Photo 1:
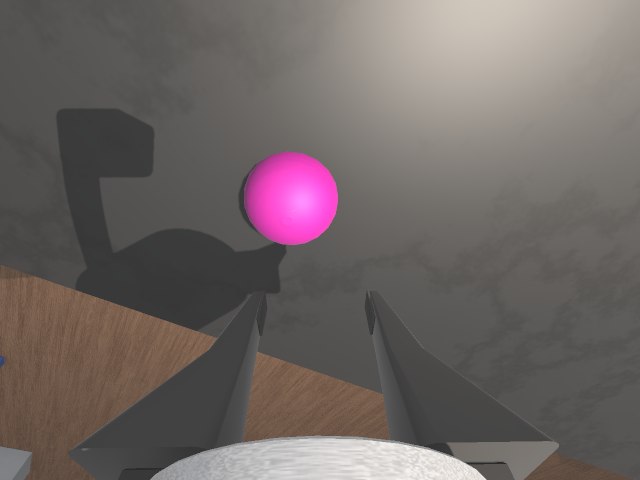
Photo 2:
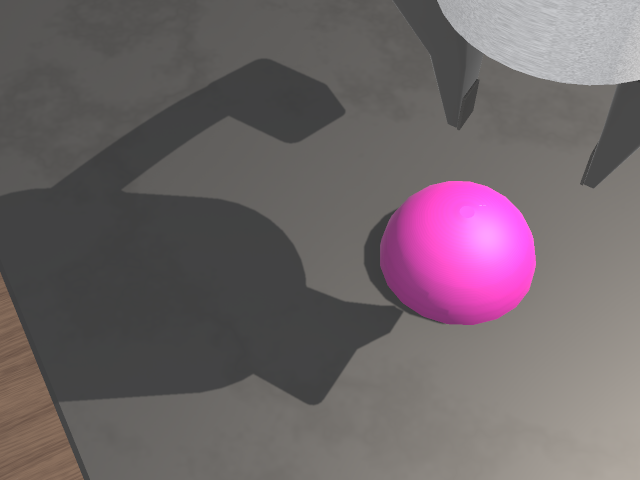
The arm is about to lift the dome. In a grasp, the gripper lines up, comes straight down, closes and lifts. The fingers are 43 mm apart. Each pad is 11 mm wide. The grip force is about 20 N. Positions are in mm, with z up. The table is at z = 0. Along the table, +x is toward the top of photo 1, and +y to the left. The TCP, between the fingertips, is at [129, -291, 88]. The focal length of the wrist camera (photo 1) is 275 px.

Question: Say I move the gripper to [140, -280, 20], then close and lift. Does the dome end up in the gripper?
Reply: No

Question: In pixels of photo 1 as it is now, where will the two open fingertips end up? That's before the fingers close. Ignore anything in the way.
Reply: [263, 208] and [332, 208]

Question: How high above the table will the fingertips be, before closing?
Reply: 20 mm

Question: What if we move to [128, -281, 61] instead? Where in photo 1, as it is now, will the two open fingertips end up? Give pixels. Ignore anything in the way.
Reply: [253, 263] and [336, 263]

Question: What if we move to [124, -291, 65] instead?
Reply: [274, 274] and [357, 274]
